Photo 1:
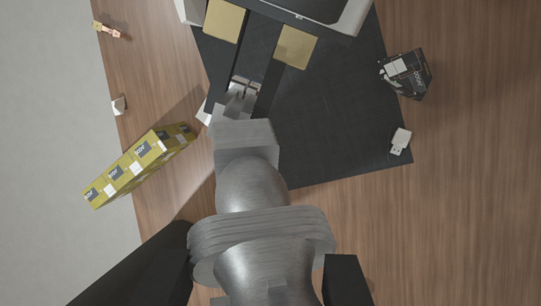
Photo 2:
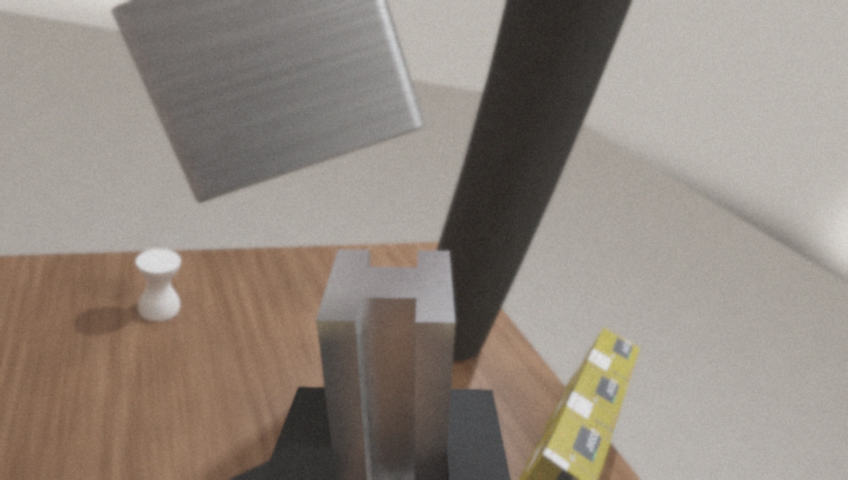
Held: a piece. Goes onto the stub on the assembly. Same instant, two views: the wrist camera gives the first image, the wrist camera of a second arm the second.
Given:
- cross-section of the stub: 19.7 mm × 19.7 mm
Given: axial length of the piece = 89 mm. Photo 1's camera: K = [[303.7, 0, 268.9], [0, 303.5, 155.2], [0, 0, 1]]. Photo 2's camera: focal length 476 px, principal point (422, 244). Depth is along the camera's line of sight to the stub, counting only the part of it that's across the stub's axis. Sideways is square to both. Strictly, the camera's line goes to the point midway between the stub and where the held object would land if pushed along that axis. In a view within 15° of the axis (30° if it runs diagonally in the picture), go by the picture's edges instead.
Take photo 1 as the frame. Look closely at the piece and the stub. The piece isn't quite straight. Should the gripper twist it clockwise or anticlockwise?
clockwise
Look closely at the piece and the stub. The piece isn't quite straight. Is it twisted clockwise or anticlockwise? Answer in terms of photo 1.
anticlockwise
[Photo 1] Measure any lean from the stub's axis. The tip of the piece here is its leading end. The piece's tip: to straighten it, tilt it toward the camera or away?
Away, by 13°.
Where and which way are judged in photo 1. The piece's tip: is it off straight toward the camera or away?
Toward, by 13°.
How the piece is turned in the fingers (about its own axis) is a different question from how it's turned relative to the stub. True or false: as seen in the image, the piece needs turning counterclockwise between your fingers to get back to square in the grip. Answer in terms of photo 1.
True
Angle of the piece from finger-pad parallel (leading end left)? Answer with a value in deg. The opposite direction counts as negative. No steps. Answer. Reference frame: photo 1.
13
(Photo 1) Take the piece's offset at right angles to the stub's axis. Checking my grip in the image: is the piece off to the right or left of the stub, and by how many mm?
Right, 10 mm
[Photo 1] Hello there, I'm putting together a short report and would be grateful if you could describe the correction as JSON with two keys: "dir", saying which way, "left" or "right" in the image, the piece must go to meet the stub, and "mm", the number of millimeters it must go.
{"dir": "left", "mm": 10}
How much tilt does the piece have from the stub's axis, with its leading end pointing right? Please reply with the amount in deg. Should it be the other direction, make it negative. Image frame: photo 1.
-20
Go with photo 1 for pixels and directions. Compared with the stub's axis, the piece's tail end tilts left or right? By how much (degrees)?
Right, 20°
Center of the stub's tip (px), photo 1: (227, 125)
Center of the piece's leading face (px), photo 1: (241, 143)
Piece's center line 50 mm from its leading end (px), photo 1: (258, 227)
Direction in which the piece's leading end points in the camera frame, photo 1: [-0.19, -0.64, 0.74]
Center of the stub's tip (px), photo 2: (390, 281)
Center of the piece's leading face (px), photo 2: (312, 162)
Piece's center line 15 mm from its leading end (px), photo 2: (271, 52)
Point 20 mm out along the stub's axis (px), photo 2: (386, 162)
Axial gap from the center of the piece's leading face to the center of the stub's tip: 20 mm
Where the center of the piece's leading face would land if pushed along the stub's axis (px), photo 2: (325, 280)
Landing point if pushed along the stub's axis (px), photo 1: (245, 131)
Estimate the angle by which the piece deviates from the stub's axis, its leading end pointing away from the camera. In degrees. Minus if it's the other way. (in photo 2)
-18
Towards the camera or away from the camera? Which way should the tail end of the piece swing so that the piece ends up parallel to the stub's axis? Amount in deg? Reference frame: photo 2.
Towards, 18°
